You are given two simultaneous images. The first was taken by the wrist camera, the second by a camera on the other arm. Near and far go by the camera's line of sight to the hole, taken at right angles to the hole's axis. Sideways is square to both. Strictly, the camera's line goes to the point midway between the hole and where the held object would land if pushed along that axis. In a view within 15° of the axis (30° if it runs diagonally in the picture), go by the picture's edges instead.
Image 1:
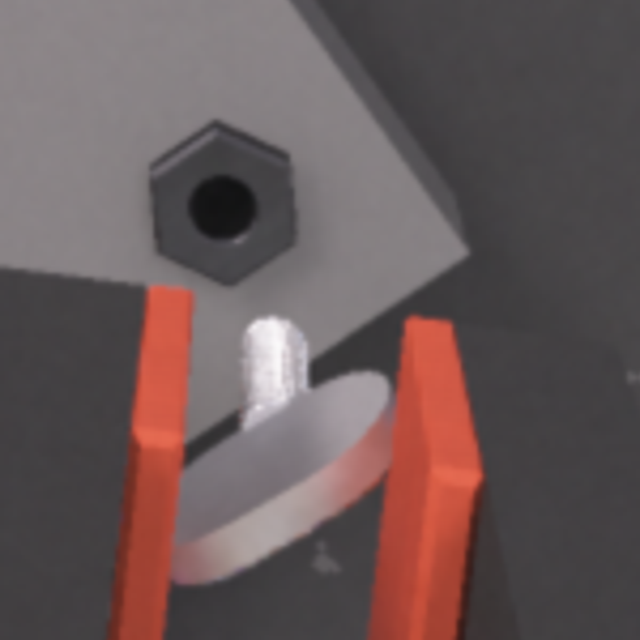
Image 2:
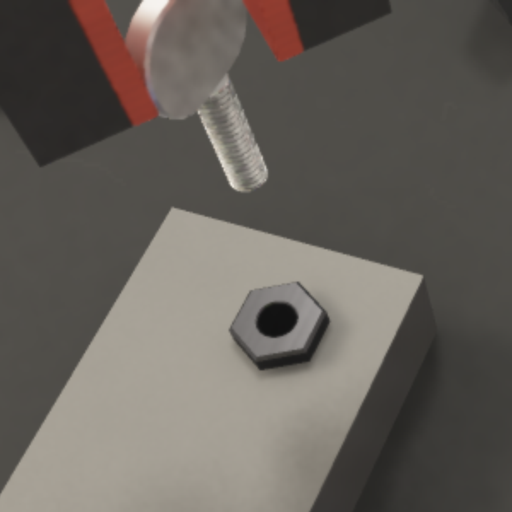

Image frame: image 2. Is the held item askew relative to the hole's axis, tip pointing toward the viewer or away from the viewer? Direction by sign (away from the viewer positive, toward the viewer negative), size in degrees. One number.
-3
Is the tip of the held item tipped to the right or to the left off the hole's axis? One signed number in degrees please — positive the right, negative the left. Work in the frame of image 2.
0
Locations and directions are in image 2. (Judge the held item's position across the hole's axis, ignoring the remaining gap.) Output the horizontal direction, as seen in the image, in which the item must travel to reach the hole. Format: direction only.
left
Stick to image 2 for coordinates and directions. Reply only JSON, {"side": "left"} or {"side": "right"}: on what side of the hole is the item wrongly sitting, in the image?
{"side": "right"}
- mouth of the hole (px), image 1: (222, 210)
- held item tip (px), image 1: (273, 349)
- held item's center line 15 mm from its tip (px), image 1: (277, 455)
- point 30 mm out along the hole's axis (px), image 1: (215, 399)
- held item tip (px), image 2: (249, 178)
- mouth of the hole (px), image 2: (276, 319)
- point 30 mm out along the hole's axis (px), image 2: (194, 141)
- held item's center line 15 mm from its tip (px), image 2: (199, 61)
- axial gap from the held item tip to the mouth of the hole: 22.5 mm
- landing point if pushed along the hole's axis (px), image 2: (302, 305)
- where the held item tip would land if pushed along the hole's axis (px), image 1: (270, 214)
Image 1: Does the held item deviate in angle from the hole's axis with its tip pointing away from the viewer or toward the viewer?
away
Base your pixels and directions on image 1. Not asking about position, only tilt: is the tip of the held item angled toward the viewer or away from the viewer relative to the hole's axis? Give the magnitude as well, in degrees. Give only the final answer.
3 deg away
